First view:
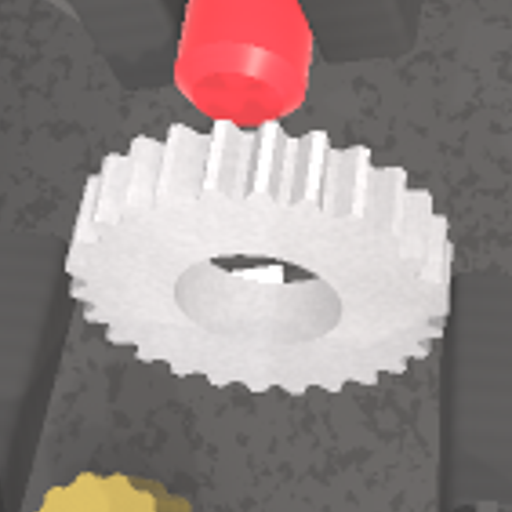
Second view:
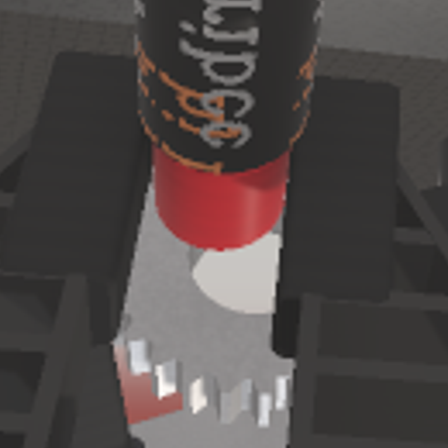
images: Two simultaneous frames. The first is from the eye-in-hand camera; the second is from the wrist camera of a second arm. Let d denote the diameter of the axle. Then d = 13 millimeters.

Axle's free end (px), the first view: (237, 99)
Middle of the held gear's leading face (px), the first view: (268, 237)
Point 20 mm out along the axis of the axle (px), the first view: (206, 277)
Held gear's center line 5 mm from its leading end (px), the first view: (261, 282)
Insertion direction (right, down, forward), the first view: [0.06, -0.87, 0.48]
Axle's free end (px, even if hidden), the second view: (219, 203)
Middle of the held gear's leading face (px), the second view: (257, 253)
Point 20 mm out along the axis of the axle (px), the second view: (215, 291)
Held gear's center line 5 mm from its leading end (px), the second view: (256, 277)
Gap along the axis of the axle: 14.7 mm
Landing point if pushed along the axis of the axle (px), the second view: (264, 186)
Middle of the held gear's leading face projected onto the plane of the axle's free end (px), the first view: (287, 110)
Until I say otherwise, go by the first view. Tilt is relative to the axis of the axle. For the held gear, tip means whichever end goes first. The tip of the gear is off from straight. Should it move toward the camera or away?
toward
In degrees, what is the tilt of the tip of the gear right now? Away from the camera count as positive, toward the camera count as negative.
+5°
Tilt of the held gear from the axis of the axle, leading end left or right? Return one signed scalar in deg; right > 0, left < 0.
0
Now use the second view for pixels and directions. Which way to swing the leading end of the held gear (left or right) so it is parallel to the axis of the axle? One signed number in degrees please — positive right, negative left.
2
